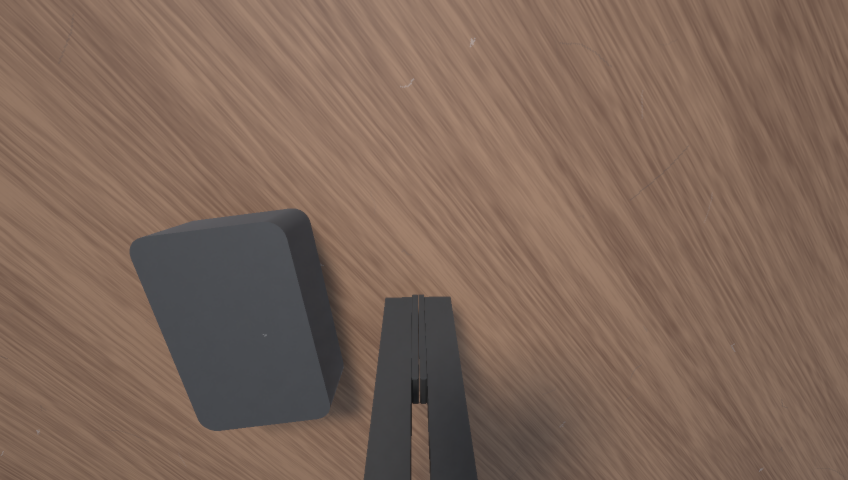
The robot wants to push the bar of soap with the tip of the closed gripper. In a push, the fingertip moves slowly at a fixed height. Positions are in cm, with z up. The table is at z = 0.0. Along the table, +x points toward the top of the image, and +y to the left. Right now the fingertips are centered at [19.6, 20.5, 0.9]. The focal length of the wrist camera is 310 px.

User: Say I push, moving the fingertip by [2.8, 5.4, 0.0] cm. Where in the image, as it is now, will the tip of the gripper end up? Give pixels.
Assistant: [269, 237]

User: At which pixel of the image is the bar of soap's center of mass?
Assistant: [255, 319]

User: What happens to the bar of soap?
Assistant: It slides, and turns counterclockwise by about 30° (seen from above).

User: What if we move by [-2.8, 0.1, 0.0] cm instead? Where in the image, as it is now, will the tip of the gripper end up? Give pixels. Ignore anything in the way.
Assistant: [415, 366]
